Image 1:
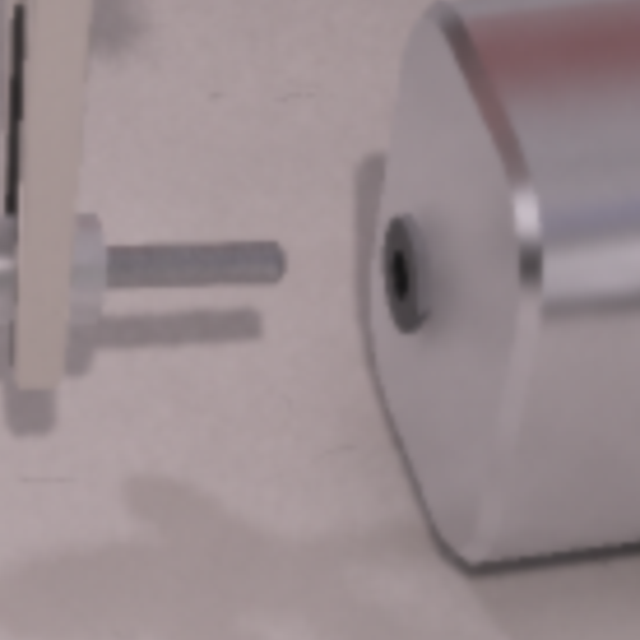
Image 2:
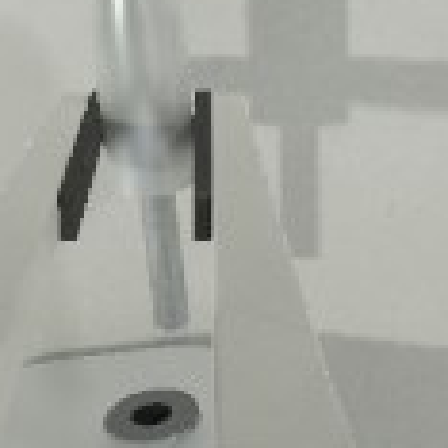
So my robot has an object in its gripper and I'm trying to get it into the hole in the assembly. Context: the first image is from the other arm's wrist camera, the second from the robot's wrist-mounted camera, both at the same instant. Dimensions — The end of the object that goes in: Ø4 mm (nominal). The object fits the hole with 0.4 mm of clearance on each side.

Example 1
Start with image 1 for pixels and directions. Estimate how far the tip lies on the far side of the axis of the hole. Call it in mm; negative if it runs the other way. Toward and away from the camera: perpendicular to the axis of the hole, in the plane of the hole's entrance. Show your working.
Image 1: tip at (281, 262), hole at (400, 275)
Image 2: tip at (172, 324), hole at (151, 414)
Let g be the gap along the axis, d the offset away from image 1's camera, and s the offset downward in image 1
s ≈ -2.5 mm
In image 1 it looks 10.9 mm out along the axis: 0.96 g + 0.28 d = 10.9
In image 2 it looks 3.8 mm across the axis (right is positive): 0.82 d - 0.57 s = 3.8
Solving: g = 10.5 mm, d = 2.9 mm
=> 2.9

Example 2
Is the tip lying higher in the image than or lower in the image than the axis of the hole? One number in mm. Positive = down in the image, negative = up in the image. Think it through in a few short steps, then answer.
Tip at (281, 262), hole at (400, 275)
Gap along the axis ≈ 10.5 mm
Pushed straight in, it lands at (389, 248)
Its miss has a component of 27.7 px up in the image
Scale that way ≈ 10.91 px/mm
Offset = 27.7 / 10.91 = 2.5 mm
=> -2.5
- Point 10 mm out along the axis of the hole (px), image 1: (296, 288)
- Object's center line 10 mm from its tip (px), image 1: (177, 265)
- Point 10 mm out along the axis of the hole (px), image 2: (139, 332)
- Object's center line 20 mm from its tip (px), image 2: (152, 159)
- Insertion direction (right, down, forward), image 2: [0.13, 0.98, 0.16]
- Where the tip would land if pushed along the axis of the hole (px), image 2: (185, 410)
